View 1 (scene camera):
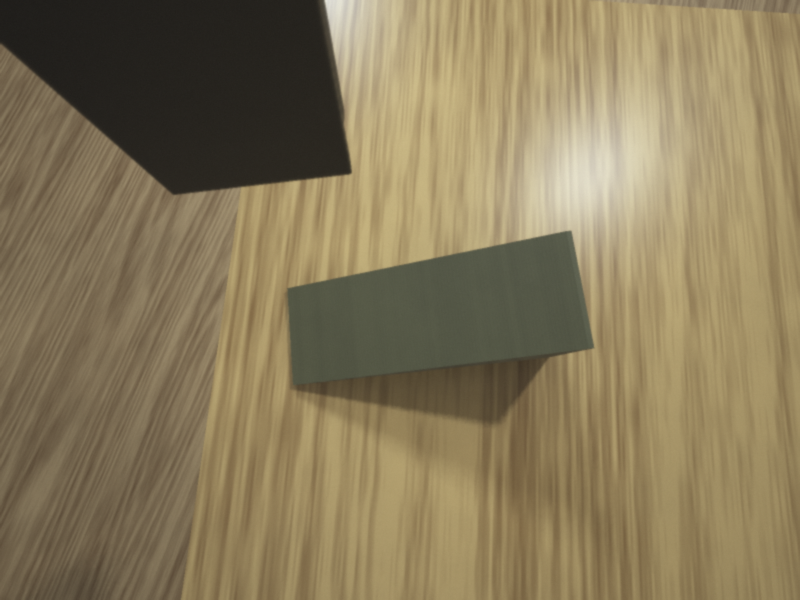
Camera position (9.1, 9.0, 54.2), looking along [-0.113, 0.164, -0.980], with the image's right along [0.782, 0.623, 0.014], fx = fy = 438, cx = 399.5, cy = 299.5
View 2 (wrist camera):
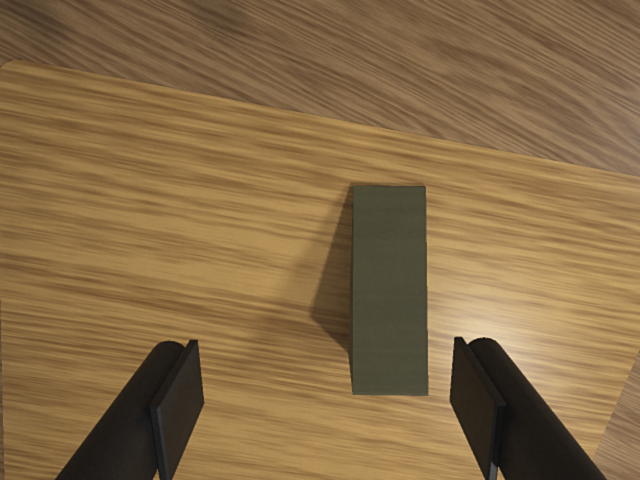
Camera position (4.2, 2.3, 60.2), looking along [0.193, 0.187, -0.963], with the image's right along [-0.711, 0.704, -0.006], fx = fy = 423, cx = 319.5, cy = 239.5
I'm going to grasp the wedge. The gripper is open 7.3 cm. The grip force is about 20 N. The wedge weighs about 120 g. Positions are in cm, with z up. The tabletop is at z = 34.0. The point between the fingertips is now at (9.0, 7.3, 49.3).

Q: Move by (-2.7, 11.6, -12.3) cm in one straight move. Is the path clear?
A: No.

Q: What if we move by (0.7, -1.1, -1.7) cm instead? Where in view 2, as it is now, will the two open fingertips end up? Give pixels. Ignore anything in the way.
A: (176, 336) and (397, 334)

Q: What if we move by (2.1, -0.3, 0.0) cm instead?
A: (148, 407) and (390, 405)

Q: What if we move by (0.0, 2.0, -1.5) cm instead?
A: (258, 382) and (476, 380)

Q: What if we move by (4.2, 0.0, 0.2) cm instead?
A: (109, 459) and (347, 458)

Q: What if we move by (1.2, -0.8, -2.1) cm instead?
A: (178, 344) and (391, 341)

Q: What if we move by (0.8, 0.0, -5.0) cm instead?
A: (222, 314) and (401, 312)

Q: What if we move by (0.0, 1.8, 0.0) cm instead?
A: (247, 409) and (490, 407)
